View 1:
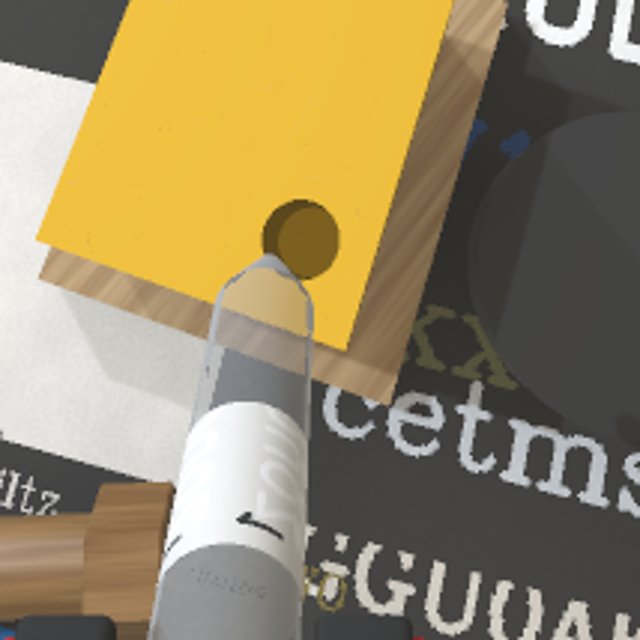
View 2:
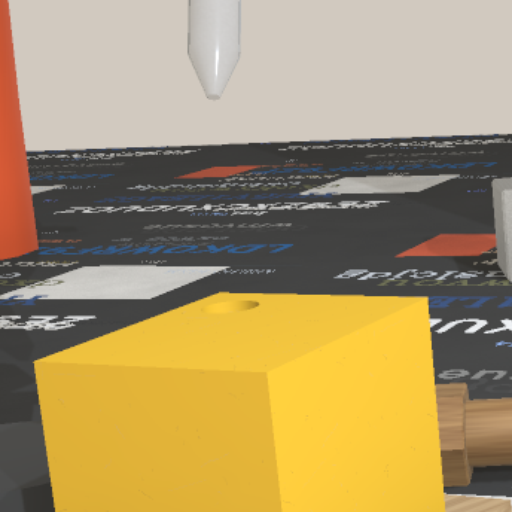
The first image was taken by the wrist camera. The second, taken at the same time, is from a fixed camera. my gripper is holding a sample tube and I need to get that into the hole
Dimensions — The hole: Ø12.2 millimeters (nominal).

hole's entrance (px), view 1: [300, 239]
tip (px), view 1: [269, 264]
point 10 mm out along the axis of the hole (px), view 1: [295, 238]
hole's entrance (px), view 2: [230, 306]
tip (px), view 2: [213, 97]
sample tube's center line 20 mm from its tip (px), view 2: [214, 9]
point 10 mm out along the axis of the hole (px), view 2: [224, 259]
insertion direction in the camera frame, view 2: [0.07, 0.97, 0.24]
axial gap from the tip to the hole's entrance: 43 mm
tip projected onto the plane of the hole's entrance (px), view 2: [236, 303]
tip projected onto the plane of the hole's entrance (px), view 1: [297, 263]
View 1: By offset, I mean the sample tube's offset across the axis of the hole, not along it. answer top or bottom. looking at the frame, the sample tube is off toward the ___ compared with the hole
bottom
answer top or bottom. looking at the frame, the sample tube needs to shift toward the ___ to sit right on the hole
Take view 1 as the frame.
top
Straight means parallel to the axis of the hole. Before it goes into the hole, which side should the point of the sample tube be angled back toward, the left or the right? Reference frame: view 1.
It should be angled back toward the right.
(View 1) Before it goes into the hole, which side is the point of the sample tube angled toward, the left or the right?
It's angled toward the left.
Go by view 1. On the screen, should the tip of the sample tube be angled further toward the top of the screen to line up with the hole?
No
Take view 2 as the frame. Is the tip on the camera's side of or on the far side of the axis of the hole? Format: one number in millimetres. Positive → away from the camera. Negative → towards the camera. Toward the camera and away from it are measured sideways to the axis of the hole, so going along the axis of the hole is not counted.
3
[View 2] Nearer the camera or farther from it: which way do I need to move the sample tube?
Nearer the camera.
